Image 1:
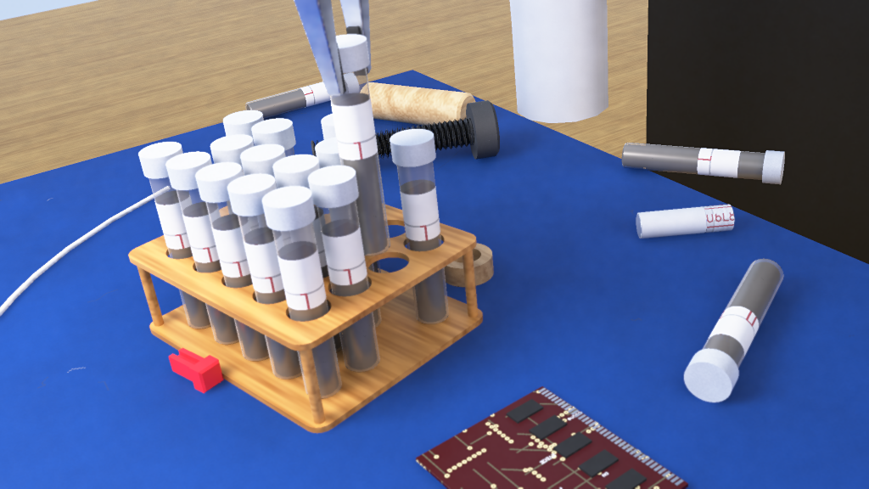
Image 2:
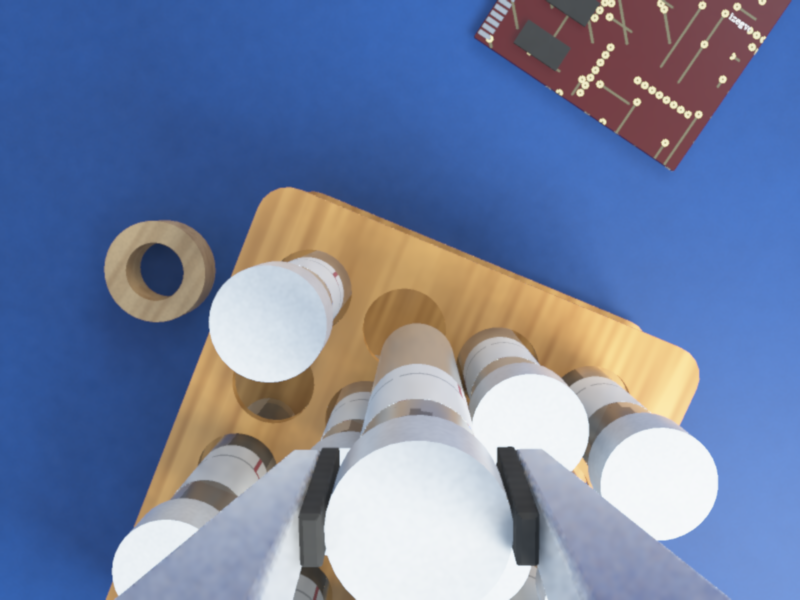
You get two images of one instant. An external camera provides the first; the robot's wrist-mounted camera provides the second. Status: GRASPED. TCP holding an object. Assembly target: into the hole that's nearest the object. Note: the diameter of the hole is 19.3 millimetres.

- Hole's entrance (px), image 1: (388, 262)
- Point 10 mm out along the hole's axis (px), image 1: (385, 242)
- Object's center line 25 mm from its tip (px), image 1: (365, 198)
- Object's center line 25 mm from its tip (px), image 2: (417, 383)
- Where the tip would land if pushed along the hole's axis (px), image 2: (416, 352)
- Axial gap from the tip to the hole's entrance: 8 mm
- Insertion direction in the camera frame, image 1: [0.10, 0.88, 0.47]
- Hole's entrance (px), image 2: (404, 329)
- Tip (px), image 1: (372, 248)
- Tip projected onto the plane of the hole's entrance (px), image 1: (375, 264)
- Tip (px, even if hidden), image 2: (416, 358)
